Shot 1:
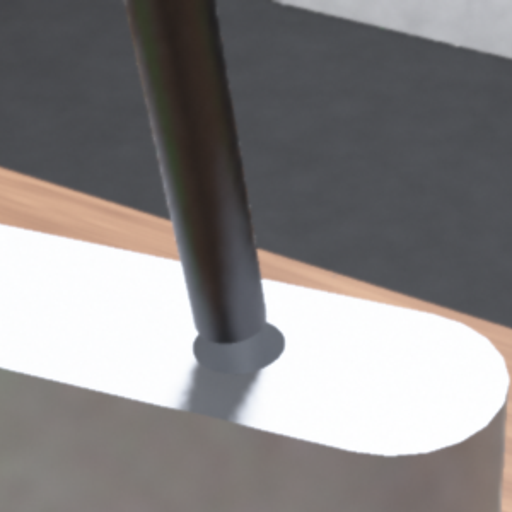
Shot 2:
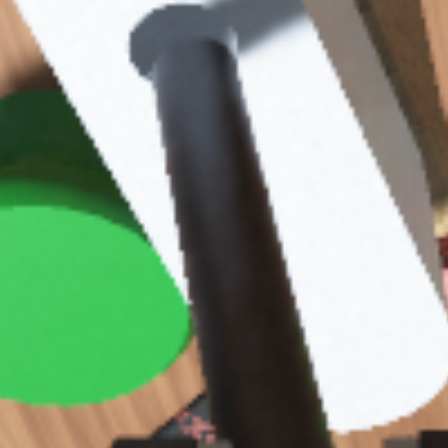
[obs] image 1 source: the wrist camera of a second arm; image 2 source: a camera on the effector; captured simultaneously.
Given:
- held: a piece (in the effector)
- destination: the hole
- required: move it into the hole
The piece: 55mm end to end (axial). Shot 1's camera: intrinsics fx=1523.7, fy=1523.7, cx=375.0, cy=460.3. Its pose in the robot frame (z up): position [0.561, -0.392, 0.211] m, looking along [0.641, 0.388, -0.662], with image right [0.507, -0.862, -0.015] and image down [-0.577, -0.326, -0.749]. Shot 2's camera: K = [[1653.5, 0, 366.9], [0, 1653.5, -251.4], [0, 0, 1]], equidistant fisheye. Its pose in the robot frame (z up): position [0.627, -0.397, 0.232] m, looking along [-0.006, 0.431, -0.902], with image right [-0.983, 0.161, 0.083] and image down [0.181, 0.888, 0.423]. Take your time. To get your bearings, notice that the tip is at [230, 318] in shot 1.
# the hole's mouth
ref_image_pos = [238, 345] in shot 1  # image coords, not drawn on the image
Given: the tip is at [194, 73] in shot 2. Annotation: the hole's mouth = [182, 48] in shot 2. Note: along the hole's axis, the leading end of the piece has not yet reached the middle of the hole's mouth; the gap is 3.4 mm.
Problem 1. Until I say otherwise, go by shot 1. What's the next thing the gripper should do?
Swing the piece's rear end 4° right and 6° farther from the camera, pivoting on its tip. Shift the piece 0.7 mm farther from the camera. Then slide it straight in.
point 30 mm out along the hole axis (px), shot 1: [207, 12]
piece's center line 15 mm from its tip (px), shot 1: [202, 172]
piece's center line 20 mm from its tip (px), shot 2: [232, 255]
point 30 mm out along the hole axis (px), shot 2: [179, 344]
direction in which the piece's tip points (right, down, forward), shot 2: [-0.20, -0.39, 0.90]
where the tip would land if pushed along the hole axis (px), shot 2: [194, 45]
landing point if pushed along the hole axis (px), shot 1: [233, 350]
